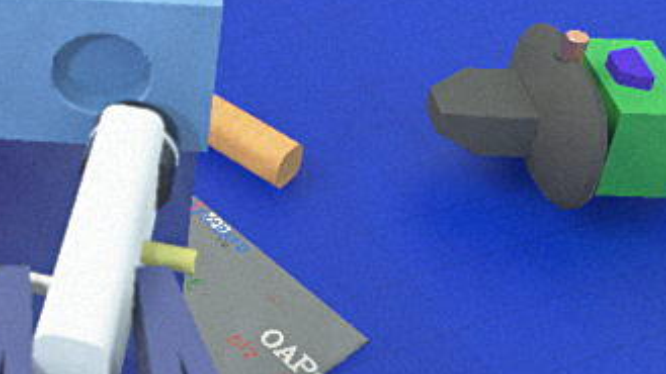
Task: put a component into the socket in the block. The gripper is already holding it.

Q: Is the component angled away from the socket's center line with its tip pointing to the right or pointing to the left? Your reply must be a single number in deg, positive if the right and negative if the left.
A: 10

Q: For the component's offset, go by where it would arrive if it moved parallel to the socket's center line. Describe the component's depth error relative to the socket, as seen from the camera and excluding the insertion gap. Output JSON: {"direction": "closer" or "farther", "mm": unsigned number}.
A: {"direction": "farther", "mm": 5}

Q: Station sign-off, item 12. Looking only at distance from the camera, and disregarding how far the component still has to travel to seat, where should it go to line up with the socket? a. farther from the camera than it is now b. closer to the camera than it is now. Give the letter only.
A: b

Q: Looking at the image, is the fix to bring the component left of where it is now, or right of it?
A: The fix is to bring it left.

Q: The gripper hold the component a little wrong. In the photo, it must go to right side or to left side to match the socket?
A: Left side
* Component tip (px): (138, 133)
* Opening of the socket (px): (101, 75)
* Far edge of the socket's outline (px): (100, 113)
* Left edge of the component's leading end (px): (96, 127)
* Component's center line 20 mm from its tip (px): (109, 244)

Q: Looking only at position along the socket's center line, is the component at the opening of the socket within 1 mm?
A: No
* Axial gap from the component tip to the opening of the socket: 6 mm
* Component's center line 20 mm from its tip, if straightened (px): (139, 247)
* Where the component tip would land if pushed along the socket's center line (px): (137, 104)
